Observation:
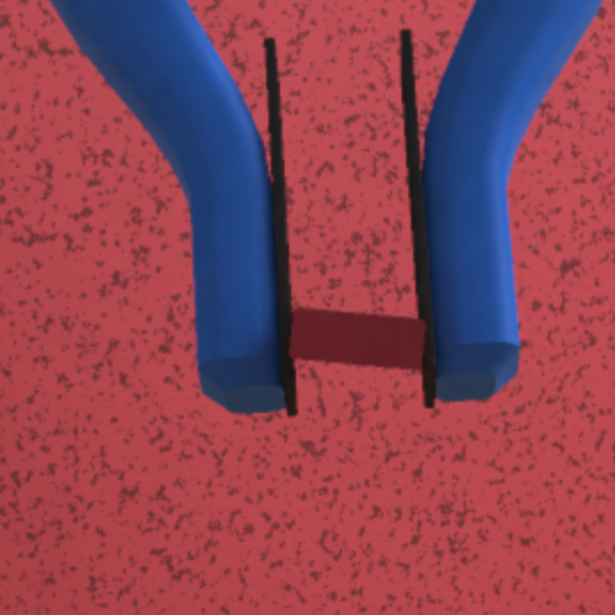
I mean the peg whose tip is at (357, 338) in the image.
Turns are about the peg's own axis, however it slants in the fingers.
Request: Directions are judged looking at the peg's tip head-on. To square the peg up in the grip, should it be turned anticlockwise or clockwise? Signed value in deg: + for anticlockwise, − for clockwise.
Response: 9
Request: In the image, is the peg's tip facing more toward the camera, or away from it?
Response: Toward
